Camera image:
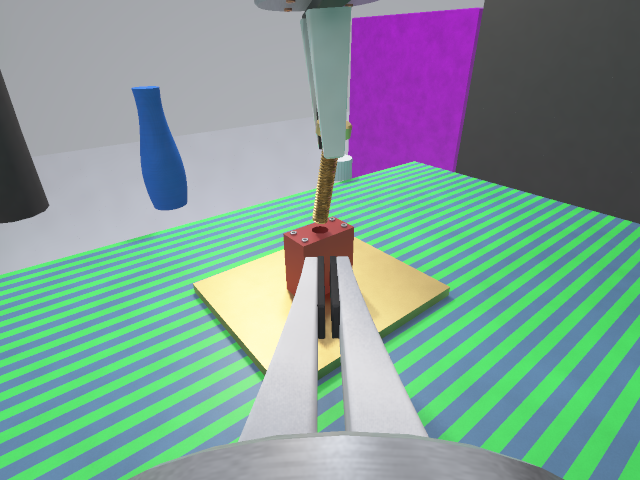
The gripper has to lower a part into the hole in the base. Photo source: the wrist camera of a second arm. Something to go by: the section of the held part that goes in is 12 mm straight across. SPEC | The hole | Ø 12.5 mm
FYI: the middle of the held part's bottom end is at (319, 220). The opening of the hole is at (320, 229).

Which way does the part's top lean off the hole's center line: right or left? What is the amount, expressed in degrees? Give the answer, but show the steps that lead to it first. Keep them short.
Tip at (319, 220)
30 mm back along its center line: (325, 183)
If it were straight, that would be at (319, 181)
The difference has a component of 6.0 px right
At about 1.44 px/mm, that's 6.0 / 1.44 = 4.2 mm
Its top leans asin(4.2 / 30) = 8° that way, so its tip points left
Answer: 8 degrees right
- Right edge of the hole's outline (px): (328, 229)
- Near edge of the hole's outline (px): (320, 233)
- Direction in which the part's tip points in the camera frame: [-0.13, 0.83, 0.54]
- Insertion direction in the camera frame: [0.01, 0.88, 0.47]
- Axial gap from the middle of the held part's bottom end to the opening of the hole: 7.9 mm
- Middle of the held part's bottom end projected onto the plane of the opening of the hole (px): (319, 229)
